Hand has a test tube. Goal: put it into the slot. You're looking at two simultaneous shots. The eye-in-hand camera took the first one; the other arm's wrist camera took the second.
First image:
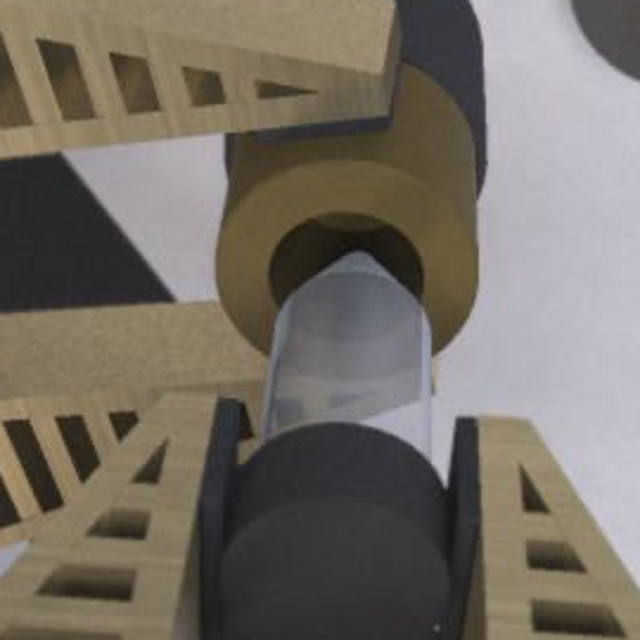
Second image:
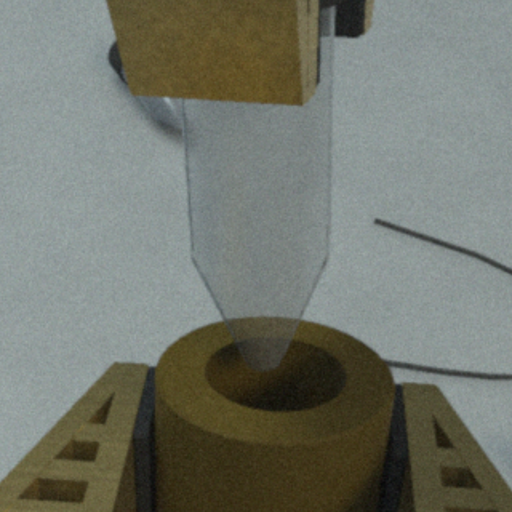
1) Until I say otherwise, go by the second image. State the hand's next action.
Swing the test tube's back end 4 deg to the right, pivoting on its tip. Move the test tube 1.6 mm to the right and 1.6 mm nearer to the camera. Then push it straight in.
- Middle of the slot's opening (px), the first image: (346, 280)
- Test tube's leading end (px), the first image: (358, 267)
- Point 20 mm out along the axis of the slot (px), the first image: (337, 394)
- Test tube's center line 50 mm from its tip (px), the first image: (335, 567)
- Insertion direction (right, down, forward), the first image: [0.04, -0.72, 0.69]
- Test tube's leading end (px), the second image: (263, 362)
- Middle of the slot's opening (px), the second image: (275, 372)
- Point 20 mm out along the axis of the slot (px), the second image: (286, 219)
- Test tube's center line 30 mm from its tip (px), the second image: (257, 119)
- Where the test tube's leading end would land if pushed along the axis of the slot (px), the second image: (263, 364)
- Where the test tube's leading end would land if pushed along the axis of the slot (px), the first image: (358, 266)
